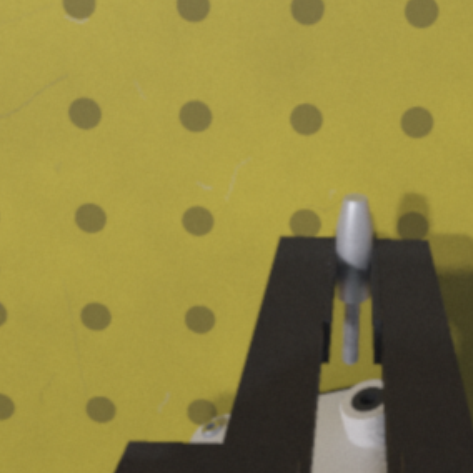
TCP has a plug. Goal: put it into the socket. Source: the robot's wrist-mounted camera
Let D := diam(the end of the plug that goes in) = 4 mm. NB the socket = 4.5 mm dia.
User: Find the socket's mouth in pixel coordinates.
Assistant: (368, 398)
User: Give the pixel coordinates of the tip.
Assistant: (350, 360)
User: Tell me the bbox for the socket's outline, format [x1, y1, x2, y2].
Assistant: [359, 392, 377, 405]
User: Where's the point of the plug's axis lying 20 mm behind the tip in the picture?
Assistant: (352, 286)
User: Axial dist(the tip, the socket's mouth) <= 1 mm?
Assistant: No
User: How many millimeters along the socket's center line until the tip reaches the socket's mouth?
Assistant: 12.5 mm
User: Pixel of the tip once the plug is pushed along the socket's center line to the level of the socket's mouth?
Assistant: (361, 404)
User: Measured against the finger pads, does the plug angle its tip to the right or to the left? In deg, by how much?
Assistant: 0°
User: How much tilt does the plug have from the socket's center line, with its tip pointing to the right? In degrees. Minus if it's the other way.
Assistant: -15
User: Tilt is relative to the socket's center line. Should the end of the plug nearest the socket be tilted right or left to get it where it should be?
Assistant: right
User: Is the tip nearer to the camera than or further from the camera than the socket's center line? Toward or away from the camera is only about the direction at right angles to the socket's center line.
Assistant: Nearer
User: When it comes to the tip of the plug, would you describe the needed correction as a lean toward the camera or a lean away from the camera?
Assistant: Toward
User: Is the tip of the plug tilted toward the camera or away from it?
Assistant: away
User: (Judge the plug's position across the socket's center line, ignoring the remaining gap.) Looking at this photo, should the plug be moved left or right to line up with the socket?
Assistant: It should be moved right.
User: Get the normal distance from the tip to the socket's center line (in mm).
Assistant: 2.4
